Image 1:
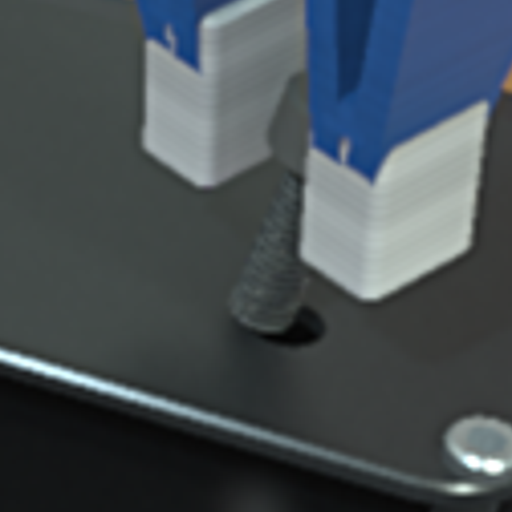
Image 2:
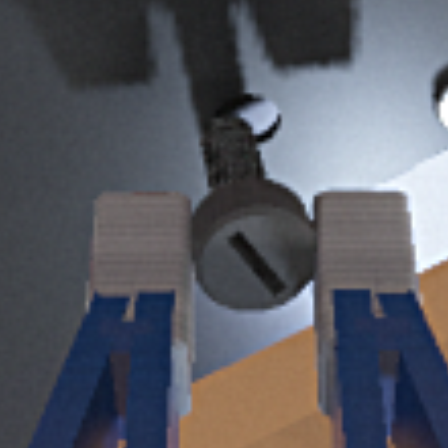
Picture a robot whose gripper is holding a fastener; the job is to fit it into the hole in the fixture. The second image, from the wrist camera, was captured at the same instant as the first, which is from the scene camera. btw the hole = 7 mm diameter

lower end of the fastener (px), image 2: (227,138)
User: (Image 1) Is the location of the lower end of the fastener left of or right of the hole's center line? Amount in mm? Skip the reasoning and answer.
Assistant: 2.7 mm left
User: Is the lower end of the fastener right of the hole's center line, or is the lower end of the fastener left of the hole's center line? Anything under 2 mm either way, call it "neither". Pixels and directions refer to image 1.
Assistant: left
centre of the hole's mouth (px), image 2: (247,121)
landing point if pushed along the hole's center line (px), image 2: (227,135)
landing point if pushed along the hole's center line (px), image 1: (257,317)
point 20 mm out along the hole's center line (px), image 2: (260,253)
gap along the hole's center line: 0.6 mm
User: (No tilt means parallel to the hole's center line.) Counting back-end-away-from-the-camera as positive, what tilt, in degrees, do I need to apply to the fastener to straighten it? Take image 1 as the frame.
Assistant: -4.4 degrees
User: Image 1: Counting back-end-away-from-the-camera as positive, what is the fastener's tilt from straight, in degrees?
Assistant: 4.4 degrees
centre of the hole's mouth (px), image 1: (287,323)
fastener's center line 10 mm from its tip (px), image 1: (298,223)
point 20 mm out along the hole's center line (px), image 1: (333,140)
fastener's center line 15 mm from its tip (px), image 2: (245,215)
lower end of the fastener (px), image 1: (259,312)
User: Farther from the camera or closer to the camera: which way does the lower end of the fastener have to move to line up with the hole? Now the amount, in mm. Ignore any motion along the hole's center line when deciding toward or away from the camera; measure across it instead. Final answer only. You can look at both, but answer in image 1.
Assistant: 0.1 mm closer
